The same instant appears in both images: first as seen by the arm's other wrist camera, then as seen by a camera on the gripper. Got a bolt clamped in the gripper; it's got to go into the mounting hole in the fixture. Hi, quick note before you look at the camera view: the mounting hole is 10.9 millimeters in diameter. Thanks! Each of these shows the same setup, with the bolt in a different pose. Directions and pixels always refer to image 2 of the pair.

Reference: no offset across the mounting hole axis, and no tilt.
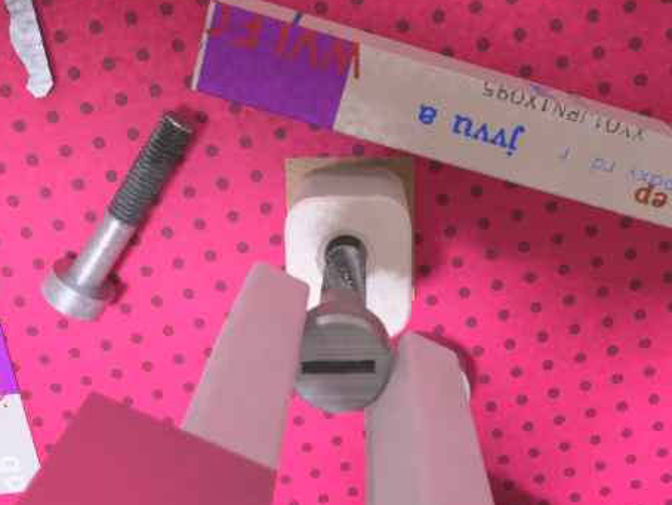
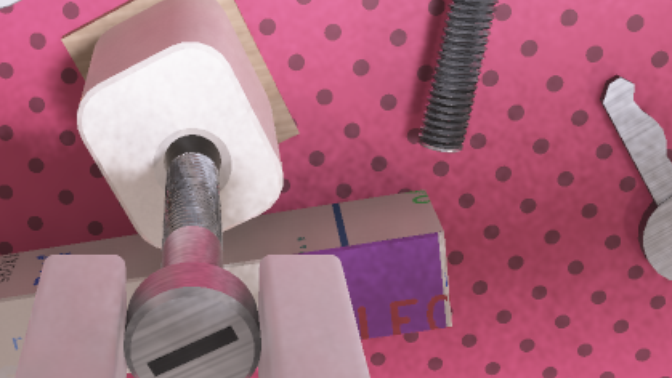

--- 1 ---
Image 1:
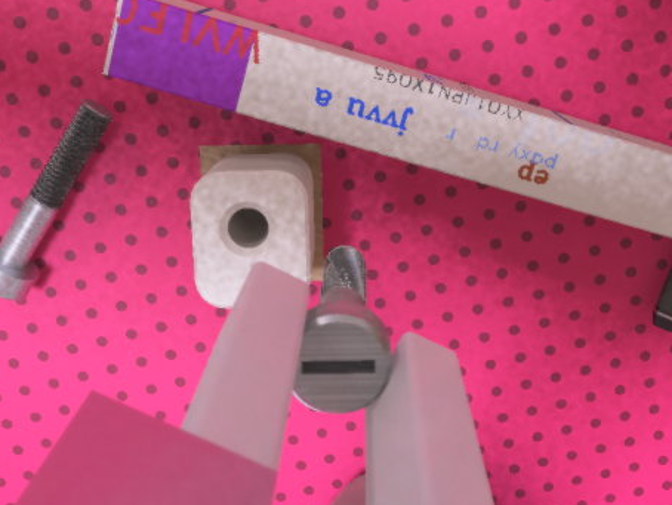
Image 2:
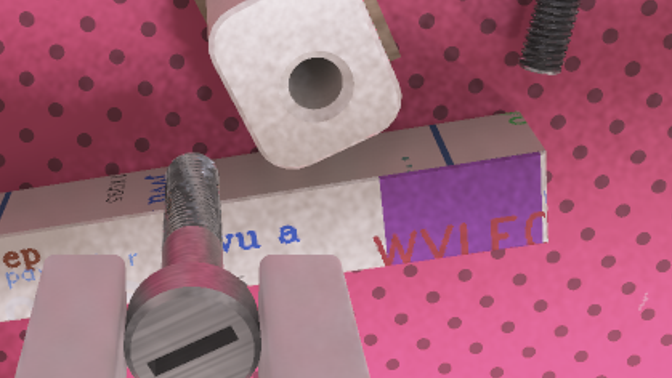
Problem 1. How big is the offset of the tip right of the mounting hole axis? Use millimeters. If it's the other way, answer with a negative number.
-26
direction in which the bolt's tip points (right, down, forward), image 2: [0.00, -0.50, 0.86]

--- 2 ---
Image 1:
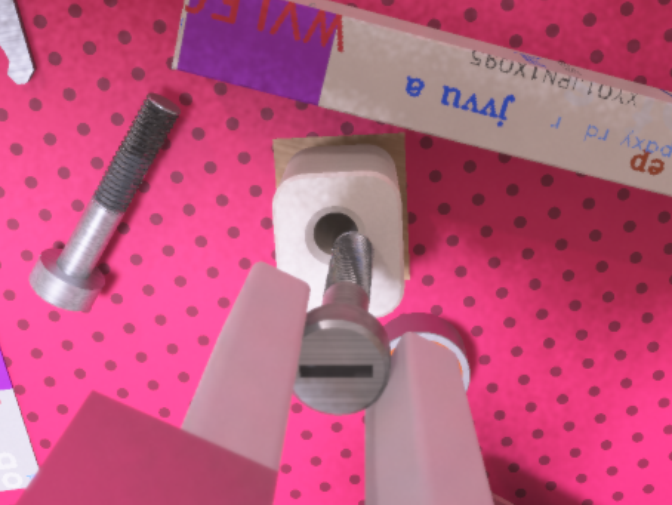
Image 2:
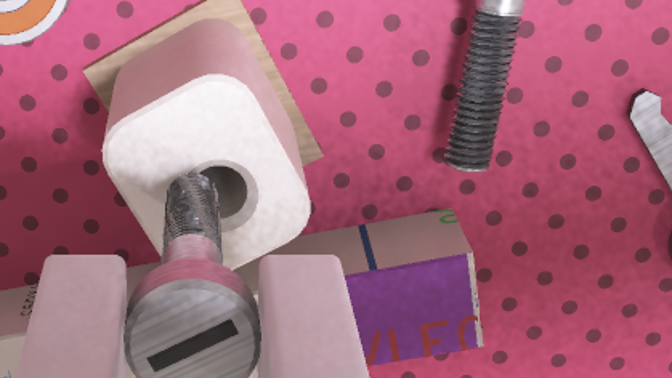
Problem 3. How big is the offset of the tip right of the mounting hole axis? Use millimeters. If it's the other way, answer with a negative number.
-5
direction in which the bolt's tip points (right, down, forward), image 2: [0.00, -0.43, 0.90]

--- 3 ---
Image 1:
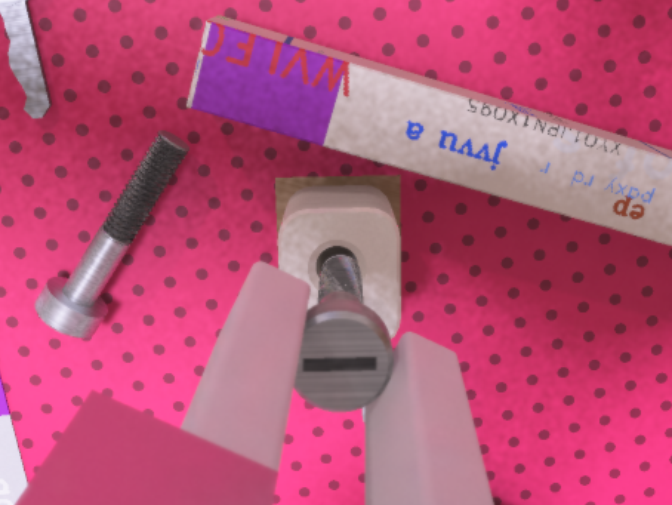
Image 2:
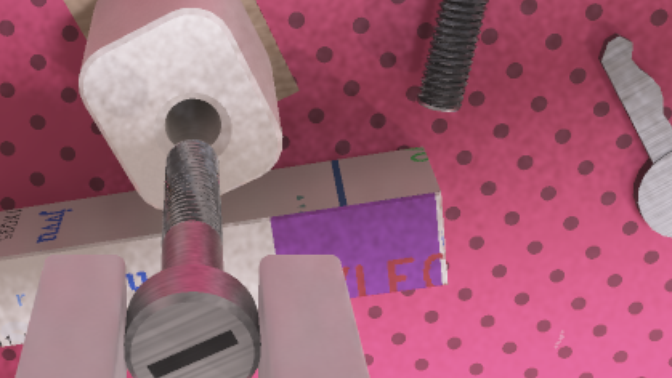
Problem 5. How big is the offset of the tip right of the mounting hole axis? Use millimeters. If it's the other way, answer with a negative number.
0
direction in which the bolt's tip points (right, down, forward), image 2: [0.00, -0.55, 0.84]

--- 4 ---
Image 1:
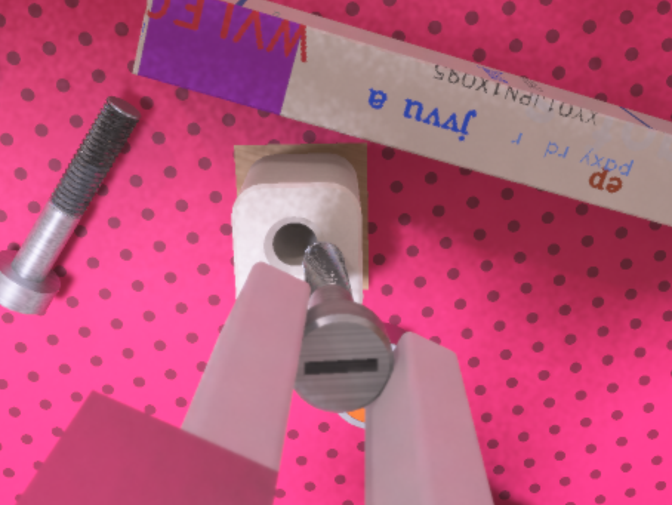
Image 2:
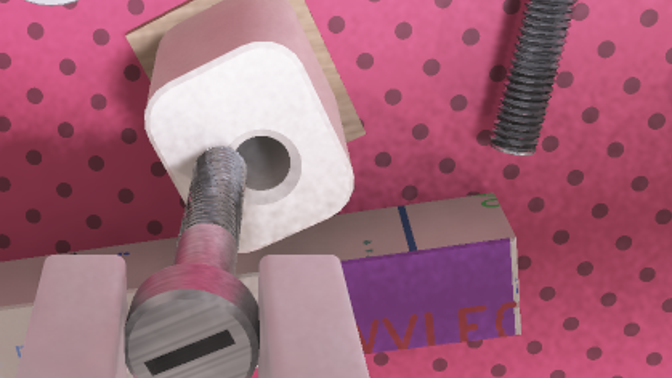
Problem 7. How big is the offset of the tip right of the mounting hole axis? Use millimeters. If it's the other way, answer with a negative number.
-7
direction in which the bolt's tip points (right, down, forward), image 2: [0.09, -0.52, 0.85]
